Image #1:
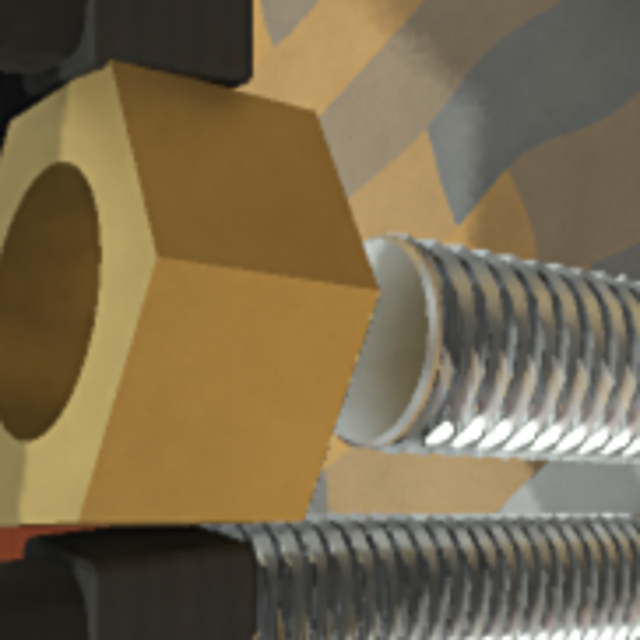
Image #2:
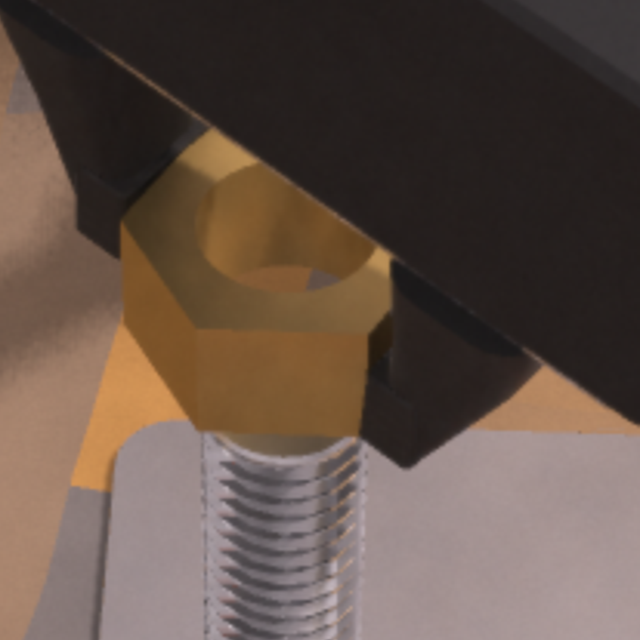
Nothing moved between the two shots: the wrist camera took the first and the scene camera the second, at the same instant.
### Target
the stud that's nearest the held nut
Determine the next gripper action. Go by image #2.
It's lined up and straight, so guide it straight on.
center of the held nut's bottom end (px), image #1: (251, 325)
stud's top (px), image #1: (366, 340)
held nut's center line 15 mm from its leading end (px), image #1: (101, 307)
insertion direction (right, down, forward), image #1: [0.71, 0.13, 0.69]
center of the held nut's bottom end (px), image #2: (286, 330)
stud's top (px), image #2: (285, 399)
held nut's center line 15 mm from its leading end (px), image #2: (287, 253)
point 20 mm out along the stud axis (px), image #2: (286, 300)
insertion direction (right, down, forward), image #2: [0.00, 0.61, 0.79]
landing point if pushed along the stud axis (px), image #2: (285, 397)
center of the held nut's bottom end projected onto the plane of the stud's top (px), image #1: (367, 338)
